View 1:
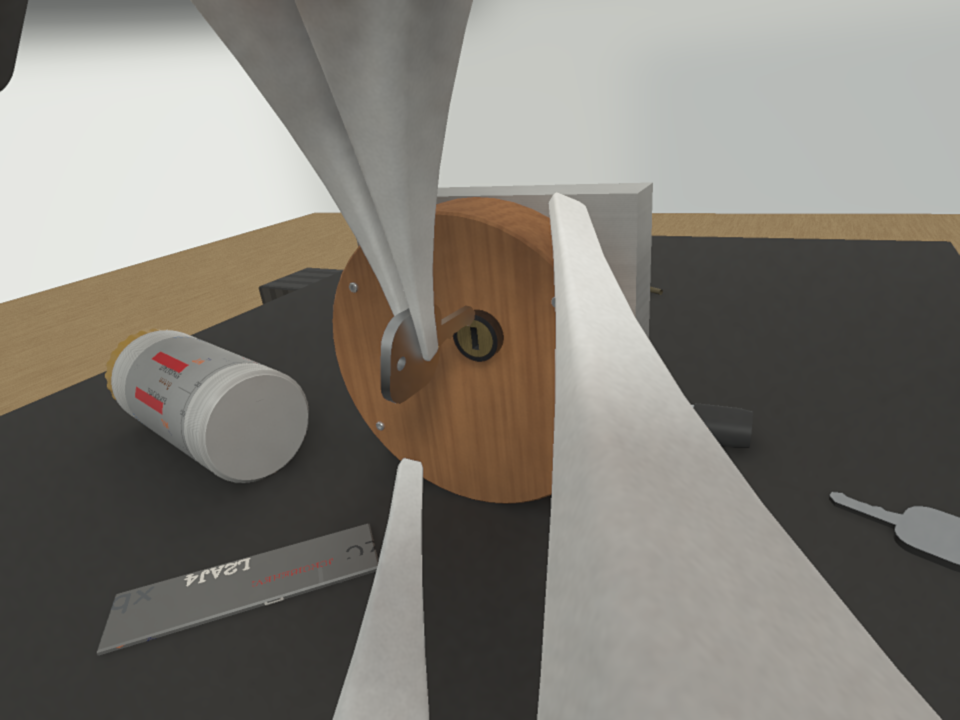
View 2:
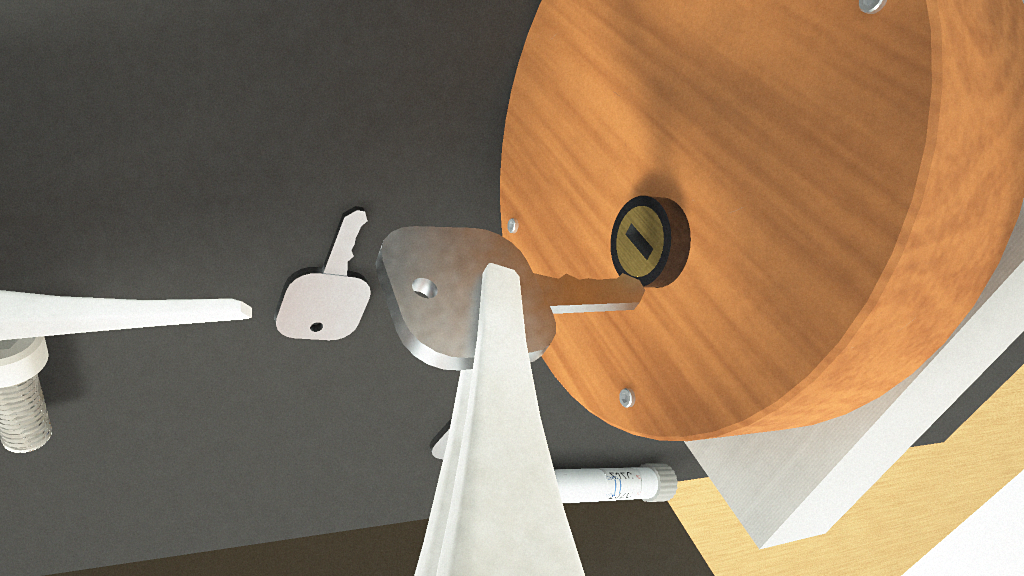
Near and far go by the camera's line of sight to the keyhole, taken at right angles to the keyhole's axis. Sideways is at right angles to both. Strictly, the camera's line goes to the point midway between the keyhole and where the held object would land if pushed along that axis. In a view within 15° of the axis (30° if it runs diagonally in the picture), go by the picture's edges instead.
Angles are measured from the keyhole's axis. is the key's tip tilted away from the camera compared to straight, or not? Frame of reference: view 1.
yes

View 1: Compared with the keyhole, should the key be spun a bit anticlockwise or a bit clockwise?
anticlockwise

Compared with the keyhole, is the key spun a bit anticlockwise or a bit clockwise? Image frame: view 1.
clockwise

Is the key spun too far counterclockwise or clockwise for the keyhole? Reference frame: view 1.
Clockwise

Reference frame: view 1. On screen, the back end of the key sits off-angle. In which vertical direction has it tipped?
Up

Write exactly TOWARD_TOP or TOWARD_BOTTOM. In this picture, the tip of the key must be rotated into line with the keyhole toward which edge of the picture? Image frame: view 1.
TOWARD_TOP

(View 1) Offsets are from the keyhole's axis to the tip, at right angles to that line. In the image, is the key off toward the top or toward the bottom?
Top

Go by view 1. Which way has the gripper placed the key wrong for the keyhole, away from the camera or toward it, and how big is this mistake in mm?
Toward the camera, 9 mm.
